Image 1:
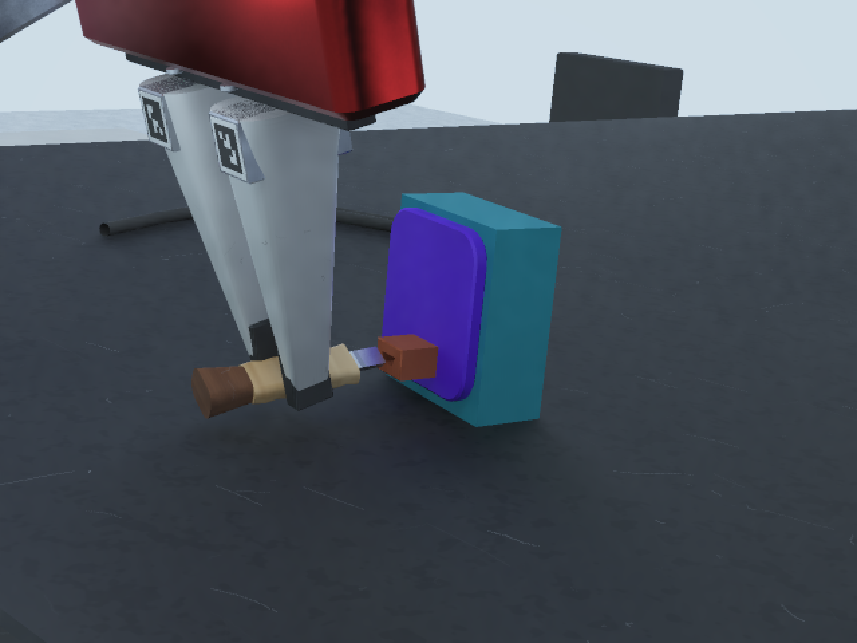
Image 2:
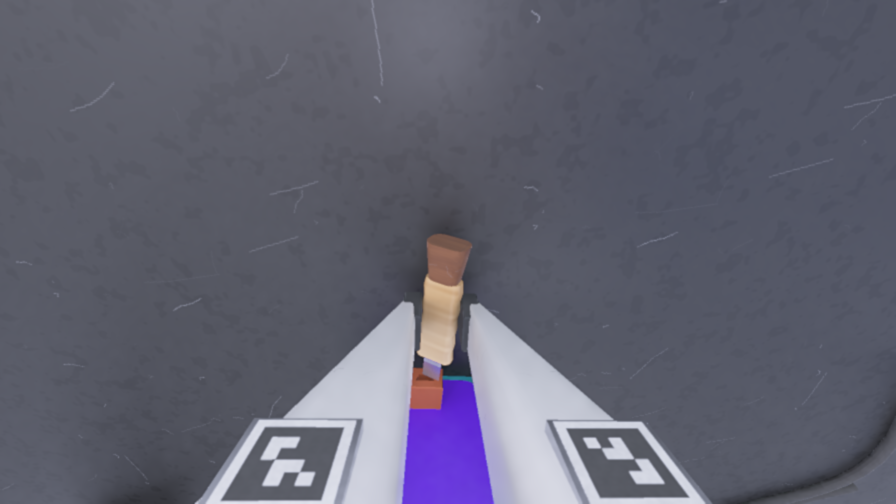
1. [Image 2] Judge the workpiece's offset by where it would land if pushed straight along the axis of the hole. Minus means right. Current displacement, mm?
-2.8 mm
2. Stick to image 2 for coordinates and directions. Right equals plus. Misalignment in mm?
2.8 mm
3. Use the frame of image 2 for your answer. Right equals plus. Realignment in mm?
-2.8 mm
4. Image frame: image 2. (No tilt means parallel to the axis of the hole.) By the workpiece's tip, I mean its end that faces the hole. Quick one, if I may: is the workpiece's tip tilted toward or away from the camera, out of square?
Toward
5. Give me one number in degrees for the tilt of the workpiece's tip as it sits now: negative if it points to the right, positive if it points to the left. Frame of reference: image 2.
+2°
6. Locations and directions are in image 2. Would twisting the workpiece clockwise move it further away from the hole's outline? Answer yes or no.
Yes
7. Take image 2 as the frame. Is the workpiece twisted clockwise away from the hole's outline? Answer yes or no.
Yes
